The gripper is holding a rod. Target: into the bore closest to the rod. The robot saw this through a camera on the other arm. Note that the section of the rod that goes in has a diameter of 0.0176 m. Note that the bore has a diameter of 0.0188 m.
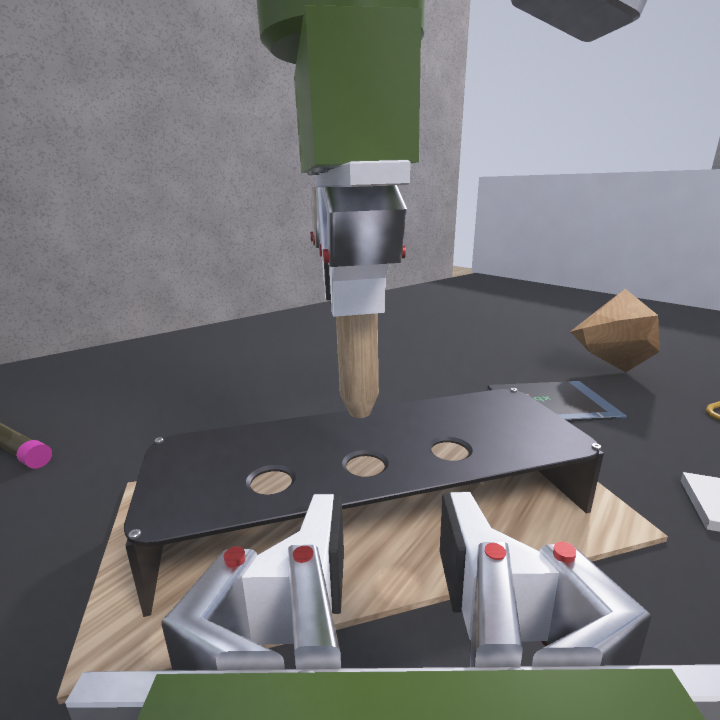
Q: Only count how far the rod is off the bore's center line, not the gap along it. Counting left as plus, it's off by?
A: 2.3 mm
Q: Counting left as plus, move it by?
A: -2.3 mm
